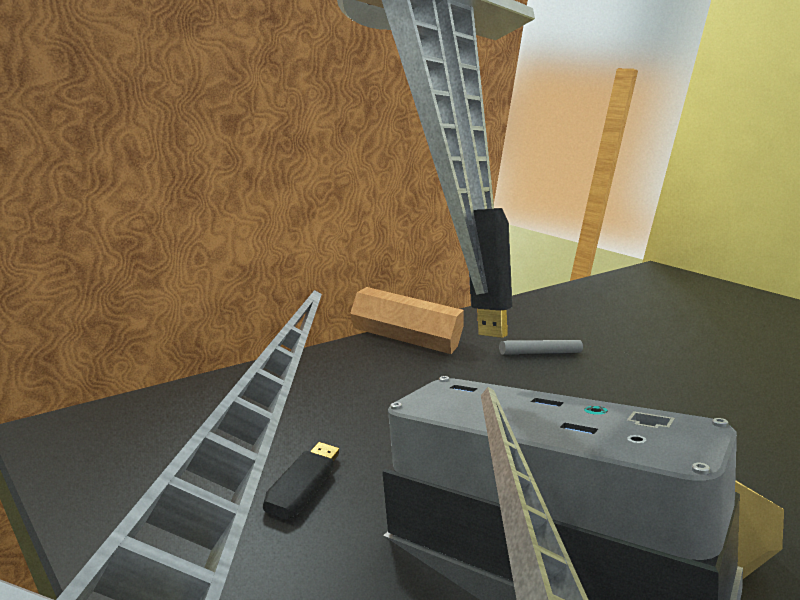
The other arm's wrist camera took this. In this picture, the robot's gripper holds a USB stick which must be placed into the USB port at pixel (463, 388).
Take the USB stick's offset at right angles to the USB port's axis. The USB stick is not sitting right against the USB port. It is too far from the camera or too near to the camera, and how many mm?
Too near to the camera, by 9 mm.
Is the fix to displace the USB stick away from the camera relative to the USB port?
Yes
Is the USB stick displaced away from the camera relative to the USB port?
No
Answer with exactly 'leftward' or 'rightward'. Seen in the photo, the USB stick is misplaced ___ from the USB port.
rightward
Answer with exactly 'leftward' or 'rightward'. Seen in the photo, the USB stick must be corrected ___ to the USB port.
leftward
